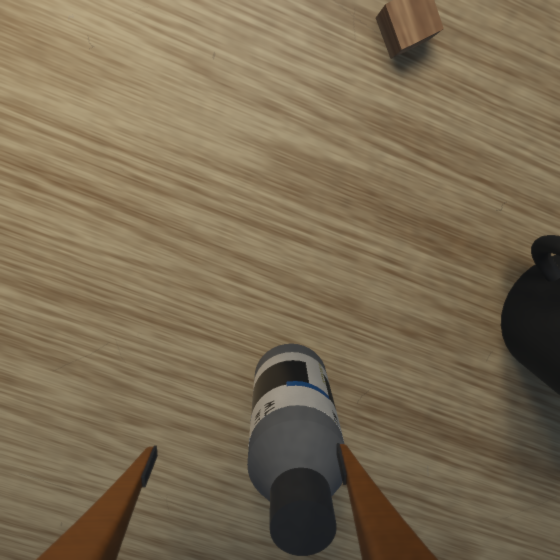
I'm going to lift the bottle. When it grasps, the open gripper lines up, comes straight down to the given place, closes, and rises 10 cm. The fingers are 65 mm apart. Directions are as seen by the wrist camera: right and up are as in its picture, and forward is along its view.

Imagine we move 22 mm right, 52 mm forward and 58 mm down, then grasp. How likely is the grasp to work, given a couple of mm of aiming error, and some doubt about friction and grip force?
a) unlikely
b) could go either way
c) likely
a

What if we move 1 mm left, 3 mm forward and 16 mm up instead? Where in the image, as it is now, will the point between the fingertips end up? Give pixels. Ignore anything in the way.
(245, 402)

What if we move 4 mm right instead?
(257, 449)
